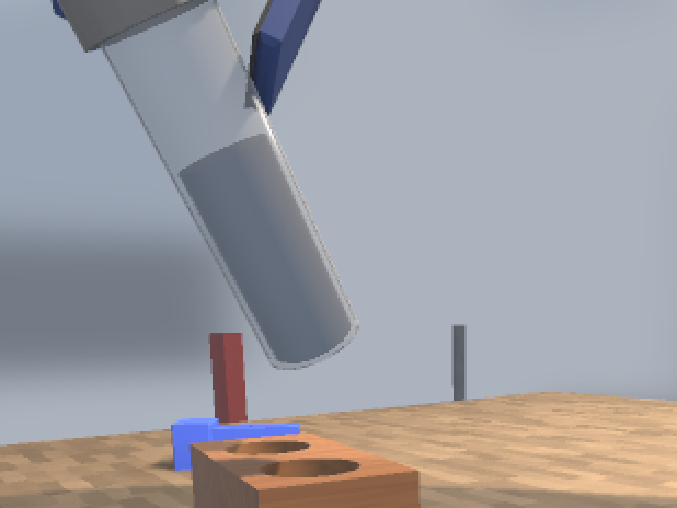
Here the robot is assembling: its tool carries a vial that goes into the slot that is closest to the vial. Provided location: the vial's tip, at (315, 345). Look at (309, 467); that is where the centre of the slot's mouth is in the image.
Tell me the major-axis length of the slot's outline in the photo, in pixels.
101
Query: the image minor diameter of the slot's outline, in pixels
19
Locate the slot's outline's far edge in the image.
(309, 458)
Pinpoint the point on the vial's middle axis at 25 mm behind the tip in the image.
(273, 259)
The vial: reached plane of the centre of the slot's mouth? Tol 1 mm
No
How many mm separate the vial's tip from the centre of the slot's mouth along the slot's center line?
32 mm
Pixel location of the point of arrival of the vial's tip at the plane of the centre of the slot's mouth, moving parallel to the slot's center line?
(321, 465)
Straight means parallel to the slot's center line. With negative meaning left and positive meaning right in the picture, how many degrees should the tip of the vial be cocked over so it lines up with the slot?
-22°
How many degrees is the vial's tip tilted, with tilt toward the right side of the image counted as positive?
22°
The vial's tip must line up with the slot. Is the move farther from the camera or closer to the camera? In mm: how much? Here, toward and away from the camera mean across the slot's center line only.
Can't tell exactly from this view: somewhere between 10 mm closer and 4 mm farther. I'd look again from closer, or from another side.
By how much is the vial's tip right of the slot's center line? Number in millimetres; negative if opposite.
3
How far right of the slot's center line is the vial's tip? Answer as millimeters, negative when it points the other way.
3
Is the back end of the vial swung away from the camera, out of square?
No
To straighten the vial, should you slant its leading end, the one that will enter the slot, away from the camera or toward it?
toward
